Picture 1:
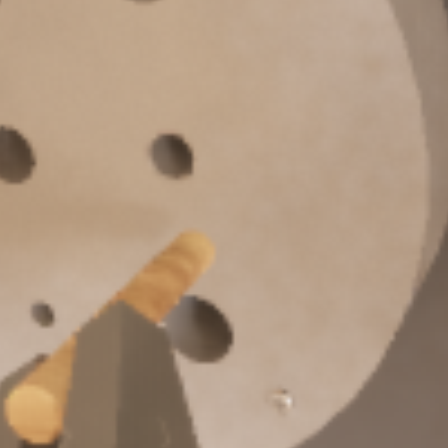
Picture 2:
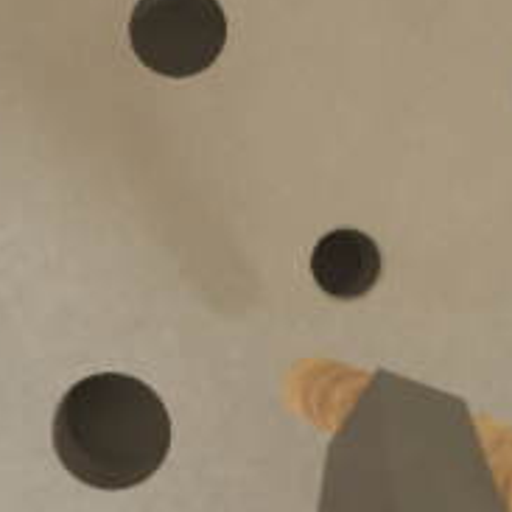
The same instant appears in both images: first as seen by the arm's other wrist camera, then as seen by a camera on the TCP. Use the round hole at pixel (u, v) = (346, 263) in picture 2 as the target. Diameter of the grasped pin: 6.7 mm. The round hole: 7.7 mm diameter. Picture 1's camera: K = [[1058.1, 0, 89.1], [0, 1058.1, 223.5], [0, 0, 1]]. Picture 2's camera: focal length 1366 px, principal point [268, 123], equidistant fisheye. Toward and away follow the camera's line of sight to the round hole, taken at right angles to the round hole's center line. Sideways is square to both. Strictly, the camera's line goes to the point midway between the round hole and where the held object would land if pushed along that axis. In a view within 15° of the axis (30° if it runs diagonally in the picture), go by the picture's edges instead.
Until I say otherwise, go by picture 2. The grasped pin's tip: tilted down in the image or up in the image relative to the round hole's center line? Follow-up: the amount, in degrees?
2° up
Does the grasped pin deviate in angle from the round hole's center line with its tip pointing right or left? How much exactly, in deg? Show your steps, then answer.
Tip at [313, 386]
30 mm back along its center line: [413, 433]
If it were straight, that would be at [346, 425]
The difference has a component of 67.9 px right
At about 12.51 px/mm, that's 67.9 / 12.51 = 5.4 mm
Its rear end leans asin(5.4 / 30) = 10° that way, so its tip points left
Answer: 10° left
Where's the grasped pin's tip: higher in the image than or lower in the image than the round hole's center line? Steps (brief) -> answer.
Tip at [313, 386], round hole at [346, 263]
Gap along the axis ≈ 10.9 mm
Pushed straight in, it lands at [305, 376]
Its miss has a component of 113.2 px down in the image
Scale that way ≈ 9.17 px/mm
Offset = 113.2 / 9.17 = 12.3 mm
Answer: Lower
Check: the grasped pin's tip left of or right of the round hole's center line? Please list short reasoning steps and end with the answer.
Tip at [313, 386], round hole at [346, 263]
Gap along the axis ≈ 10.9 mm
Pushed straight in, it lands at [305, 376]
Its miss has a component of 41.2 px left
Scale that way ≈ 9.18 px/mm
Offset = 41.2 / 9.18 = 4.5 mm
Answer: Left
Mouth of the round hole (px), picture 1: [170, 157]
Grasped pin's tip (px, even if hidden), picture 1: [194, 250]
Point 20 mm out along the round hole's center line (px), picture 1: [112, 205]
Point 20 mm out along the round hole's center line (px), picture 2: [369, 265]
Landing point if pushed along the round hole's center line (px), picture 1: [221, 221]
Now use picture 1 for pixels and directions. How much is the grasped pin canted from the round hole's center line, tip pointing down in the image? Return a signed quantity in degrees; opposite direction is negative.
1
